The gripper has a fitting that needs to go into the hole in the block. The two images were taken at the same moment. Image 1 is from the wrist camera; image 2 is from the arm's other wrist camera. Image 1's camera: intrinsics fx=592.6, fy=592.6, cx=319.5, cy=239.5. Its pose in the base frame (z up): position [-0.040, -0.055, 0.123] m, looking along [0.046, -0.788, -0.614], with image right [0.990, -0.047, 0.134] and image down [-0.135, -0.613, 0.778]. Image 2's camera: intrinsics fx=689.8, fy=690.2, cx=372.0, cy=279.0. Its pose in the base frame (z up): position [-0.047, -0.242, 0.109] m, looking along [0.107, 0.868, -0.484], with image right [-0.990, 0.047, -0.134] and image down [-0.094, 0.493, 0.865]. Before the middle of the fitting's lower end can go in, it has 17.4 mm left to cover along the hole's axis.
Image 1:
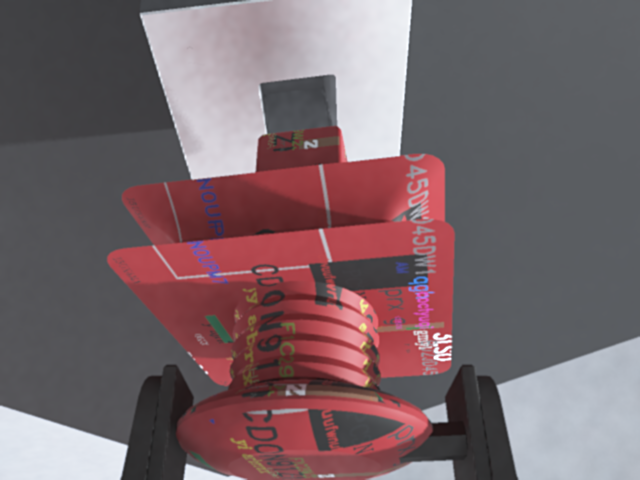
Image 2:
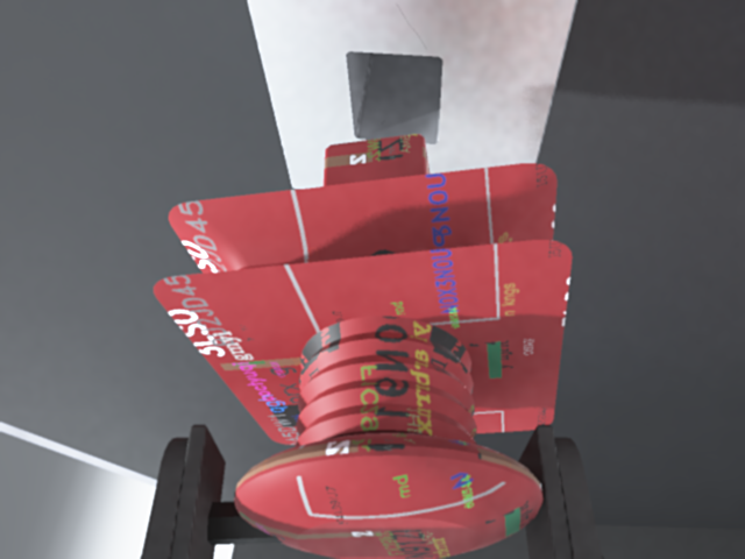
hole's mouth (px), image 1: (300, 119)
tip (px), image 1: (309, 165)
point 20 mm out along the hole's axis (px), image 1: (311, 180)
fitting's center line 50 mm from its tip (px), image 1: (306, 396)
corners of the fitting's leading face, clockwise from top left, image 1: (259, 134), (339, 125), (352, 192), (283, 199)
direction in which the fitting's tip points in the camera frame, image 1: [0.00, -0.83, 0.56]
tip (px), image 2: (384, 181)
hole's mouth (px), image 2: (395, 101)
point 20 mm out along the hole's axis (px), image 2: (381, 186)
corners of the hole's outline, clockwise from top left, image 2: (345, 51), (443, 56), (438, 144), (354, 138)
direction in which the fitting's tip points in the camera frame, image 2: [0.00, -0.83, 0.56]
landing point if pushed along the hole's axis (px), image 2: (395, 109)
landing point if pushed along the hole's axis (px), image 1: (299, 112)
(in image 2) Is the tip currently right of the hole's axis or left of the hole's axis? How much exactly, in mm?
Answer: right, 0.3 mm
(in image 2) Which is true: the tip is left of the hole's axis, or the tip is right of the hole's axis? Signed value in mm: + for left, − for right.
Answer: -0.3
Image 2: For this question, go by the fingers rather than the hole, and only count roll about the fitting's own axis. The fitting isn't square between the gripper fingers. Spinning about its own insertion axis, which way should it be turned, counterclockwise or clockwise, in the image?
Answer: clockwise
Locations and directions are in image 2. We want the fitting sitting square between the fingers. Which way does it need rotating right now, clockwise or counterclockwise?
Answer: It needs rotating clockwise, by 10°.
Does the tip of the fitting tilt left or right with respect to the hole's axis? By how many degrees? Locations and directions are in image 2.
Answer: left, 7°
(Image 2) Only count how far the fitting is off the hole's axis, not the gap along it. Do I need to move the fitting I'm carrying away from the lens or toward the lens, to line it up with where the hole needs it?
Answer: I need to move it toward the lens.
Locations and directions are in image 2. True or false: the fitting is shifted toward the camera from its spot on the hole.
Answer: False
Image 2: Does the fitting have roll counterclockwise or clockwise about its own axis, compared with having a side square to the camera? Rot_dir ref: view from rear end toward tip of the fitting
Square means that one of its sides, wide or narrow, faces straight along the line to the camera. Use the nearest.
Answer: counterclockwise
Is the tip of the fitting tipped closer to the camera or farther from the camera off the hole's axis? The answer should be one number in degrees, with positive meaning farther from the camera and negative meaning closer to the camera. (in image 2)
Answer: 5
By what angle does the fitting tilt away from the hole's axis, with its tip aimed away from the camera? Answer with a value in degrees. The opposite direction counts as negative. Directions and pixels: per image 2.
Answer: 5
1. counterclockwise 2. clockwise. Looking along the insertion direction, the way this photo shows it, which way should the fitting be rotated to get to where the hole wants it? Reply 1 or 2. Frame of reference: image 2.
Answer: 2
